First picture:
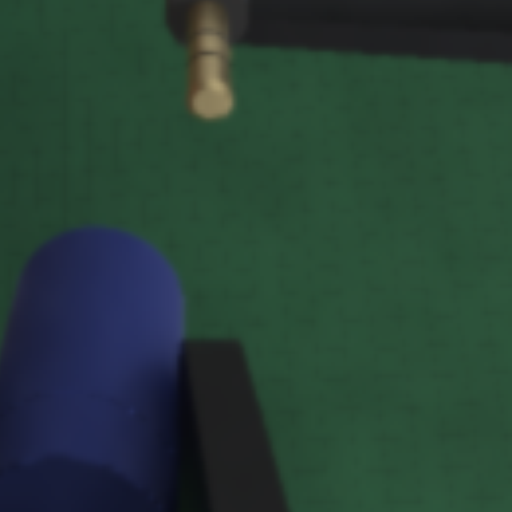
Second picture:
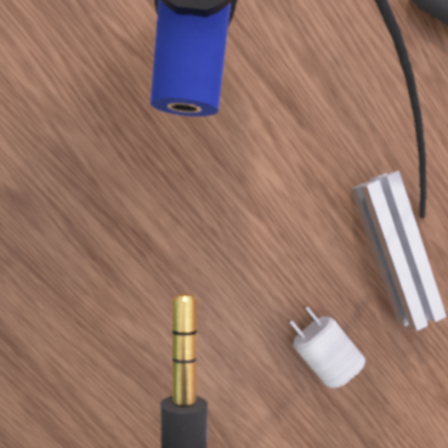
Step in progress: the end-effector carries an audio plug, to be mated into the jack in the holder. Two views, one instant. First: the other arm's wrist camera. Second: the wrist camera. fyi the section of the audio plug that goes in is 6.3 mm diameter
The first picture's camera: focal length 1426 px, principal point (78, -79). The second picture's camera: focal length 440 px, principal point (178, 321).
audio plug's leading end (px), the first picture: (209, 103)
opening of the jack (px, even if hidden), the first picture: (98, 304)
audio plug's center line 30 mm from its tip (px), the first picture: (207, 15)
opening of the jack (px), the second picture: (184, 107)
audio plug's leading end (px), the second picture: (184, 295)
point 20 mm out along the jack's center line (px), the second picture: (176, 187)
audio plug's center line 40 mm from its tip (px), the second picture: (184, 437)
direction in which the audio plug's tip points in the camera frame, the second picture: [0.00, -0.97, -0.23]
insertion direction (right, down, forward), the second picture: [0.10, -0.97, -0.23]
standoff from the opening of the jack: 46.9 mm
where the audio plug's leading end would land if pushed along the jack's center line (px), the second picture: (205, 97)
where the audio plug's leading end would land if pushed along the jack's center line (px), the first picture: (213, 265)

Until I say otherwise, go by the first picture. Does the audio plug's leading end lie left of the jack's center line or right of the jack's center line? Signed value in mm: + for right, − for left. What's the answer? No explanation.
11.8

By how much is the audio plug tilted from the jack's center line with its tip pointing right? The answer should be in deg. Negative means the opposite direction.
1

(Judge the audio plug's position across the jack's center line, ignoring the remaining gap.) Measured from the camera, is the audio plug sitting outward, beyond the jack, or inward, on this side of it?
Inward

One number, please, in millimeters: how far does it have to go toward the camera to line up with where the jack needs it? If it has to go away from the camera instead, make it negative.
-5.5 mm

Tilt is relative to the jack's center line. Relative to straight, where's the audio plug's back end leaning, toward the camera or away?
It's leaning toward the camera.

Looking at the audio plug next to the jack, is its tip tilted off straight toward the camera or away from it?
Its tip is tilted off away from the camera.

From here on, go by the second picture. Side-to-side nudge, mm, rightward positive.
-4.9 mm
